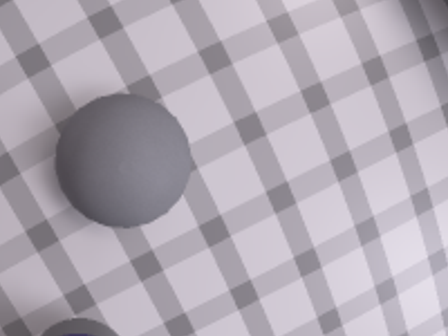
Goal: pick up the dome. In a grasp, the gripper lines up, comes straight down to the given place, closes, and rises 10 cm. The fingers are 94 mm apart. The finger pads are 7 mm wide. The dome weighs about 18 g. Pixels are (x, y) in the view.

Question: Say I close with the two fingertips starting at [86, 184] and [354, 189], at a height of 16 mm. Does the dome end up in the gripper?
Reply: No.
